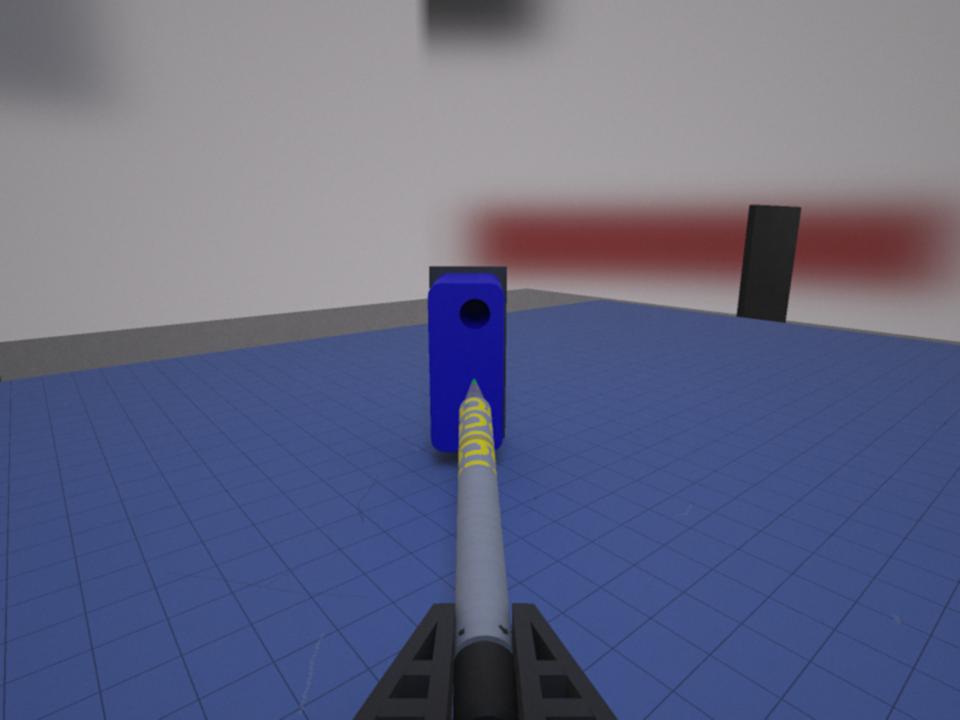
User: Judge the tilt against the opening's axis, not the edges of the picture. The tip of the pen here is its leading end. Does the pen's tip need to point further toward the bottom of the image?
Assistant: Yes

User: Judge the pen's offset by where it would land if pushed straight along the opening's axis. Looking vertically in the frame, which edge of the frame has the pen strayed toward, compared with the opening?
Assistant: The bottom edge
